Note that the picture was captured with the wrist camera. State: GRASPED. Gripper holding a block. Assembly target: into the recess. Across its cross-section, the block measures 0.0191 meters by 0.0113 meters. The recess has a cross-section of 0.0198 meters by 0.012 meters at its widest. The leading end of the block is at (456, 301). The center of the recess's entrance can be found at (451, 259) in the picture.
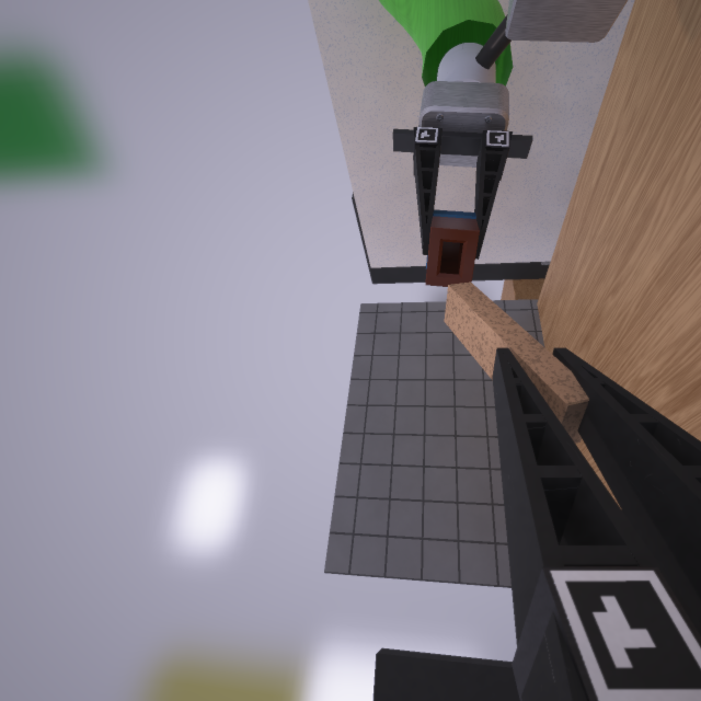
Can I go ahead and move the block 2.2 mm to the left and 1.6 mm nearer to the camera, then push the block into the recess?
No. Swing the block's rear end 24 degrees to the left and 8 degrees nearer to the camera, pivoting on its tip. Turn it 2 degrees clockwise, as seen from its rear end. Then make that move, and guide it straight in.
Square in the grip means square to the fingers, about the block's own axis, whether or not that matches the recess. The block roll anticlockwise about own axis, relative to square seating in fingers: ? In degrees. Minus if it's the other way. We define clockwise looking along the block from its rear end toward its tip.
-1
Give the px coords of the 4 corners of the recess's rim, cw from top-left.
(443, 242), (463, 244), (459, 275), (439, 274)
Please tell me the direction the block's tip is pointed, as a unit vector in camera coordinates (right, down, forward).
[-0.29, -0.53, 0.80]
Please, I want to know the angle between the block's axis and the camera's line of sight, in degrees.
39 degrees
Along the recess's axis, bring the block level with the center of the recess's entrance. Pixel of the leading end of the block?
(455, 261)
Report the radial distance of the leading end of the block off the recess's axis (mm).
2.7 mm
